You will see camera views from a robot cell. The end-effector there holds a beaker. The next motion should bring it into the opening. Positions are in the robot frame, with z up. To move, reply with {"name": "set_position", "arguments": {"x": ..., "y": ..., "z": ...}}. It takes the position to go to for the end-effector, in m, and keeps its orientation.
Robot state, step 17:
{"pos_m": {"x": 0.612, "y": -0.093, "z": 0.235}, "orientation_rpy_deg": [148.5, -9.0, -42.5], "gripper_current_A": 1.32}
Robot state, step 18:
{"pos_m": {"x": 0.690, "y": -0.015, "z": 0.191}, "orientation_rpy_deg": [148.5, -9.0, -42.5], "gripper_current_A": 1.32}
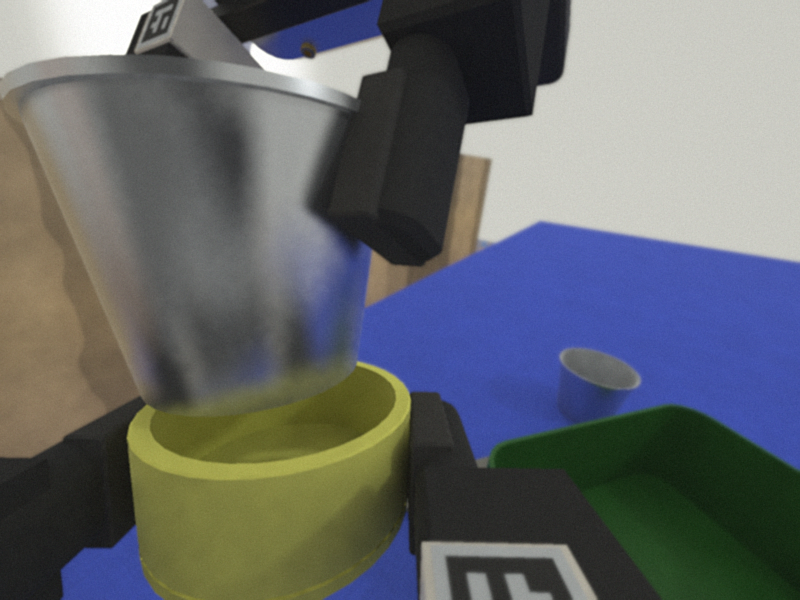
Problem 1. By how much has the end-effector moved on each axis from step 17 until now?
{"x": 0.078, "y": 0.078, "z": -0.044}
